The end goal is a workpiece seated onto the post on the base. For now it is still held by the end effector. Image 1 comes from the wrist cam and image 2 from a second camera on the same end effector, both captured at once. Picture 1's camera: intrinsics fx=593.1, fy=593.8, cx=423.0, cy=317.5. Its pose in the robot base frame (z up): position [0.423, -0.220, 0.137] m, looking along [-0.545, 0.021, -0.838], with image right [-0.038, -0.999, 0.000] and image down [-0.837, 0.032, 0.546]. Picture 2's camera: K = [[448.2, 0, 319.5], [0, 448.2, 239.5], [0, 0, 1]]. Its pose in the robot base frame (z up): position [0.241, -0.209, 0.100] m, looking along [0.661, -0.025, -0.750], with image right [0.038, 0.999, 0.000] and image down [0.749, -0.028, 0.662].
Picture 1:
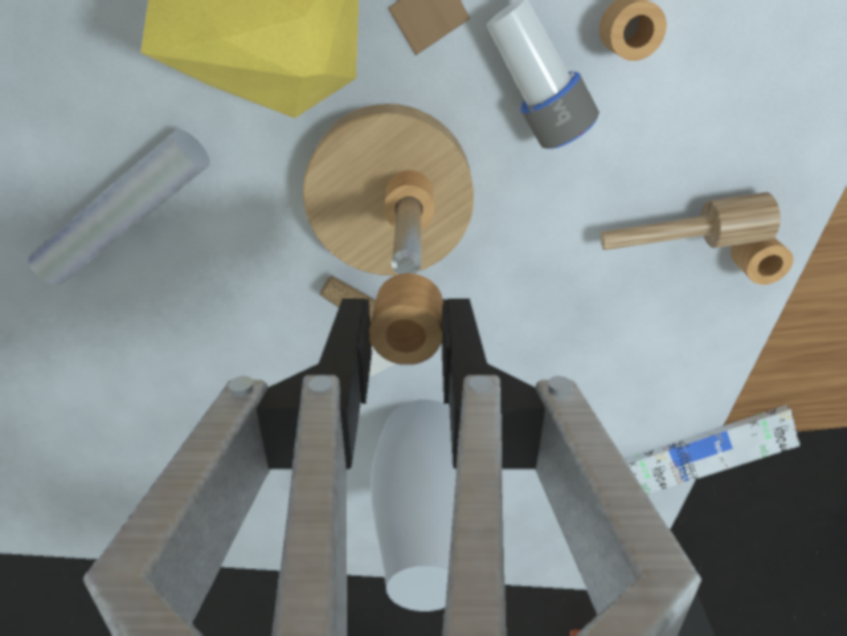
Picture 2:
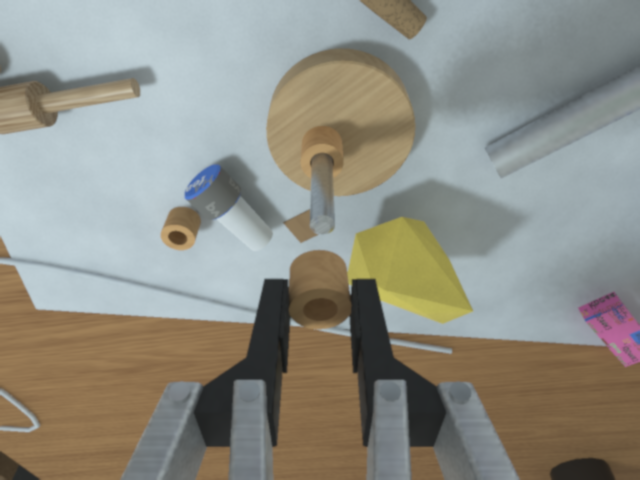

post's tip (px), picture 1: (406, 265)
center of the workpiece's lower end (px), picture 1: (409, 302)
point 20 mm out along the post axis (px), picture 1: (404, 301)
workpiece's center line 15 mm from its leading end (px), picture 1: (405, 334)
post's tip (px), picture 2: (322, 228)
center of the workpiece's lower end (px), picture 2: (318, 270)
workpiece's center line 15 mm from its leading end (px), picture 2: (320, 307)
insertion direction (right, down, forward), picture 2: [0.00, -0.66, 0.75]
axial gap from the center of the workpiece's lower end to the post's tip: 20 mm
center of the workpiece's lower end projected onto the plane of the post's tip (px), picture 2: (318, 228)
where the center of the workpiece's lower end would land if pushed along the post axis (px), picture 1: (411, 265)
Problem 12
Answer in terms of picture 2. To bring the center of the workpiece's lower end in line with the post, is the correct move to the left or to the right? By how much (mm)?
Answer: right, 1 mm
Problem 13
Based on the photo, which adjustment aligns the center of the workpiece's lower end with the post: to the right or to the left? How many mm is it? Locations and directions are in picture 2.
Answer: right, 1 mm
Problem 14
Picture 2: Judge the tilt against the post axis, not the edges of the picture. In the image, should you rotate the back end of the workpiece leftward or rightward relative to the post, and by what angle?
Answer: Leftward, 3°
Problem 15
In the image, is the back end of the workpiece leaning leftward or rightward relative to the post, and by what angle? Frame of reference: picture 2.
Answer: Rightward, 3°
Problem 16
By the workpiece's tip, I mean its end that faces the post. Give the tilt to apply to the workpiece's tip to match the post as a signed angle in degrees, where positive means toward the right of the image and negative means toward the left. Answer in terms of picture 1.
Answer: -3°
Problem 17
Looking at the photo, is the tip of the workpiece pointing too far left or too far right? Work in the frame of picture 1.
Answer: It's pointing too far right.
